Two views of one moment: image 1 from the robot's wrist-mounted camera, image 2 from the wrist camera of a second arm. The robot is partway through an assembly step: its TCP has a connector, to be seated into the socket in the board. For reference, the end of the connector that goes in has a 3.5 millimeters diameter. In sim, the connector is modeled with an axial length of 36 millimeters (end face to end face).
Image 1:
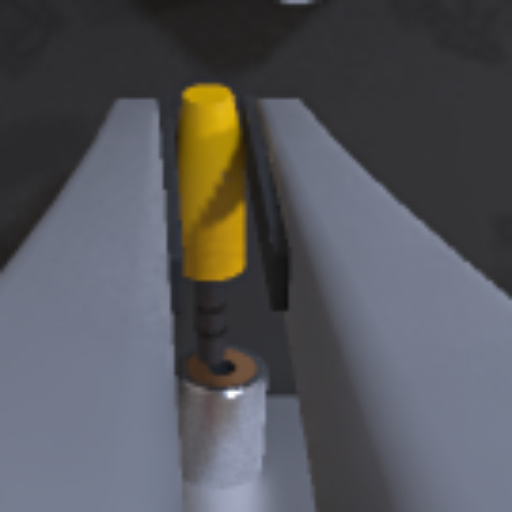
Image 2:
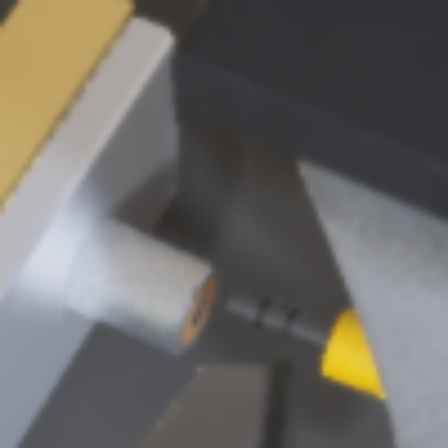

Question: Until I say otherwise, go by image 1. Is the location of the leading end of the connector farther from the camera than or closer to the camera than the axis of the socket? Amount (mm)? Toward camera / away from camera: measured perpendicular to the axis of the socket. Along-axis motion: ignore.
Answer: 2.9 mm closer
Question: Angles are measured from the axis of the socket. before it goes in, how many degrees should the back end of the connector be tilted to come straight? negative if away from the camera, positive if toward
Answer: -2.3°
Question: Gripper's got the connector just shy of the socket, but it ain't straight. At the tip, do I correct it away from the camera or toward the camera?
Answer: Toward
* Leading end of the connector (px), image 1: x=211, y=359
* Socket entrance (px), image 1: x=221, y=367
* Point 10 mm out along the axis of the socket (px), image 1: x=223, y=299
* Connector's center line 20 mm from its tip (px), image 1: x=209, y=218
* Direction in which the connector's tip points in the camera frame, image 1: [0.04, 0.94, 0.33]
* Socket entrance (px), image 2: x=199, y=311
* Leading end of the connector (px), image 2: x=227, y=299
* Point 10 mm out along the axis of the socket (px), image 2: x=275, y=345
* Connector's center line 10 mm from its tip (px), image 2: x=305, y=329
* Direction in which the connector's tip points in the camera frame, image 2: [-0.92, -0.34, 0.19]
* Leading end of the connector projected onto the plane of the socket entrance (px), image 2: x=205, y=289
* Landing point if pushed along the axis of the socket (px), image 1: x=210, y=379
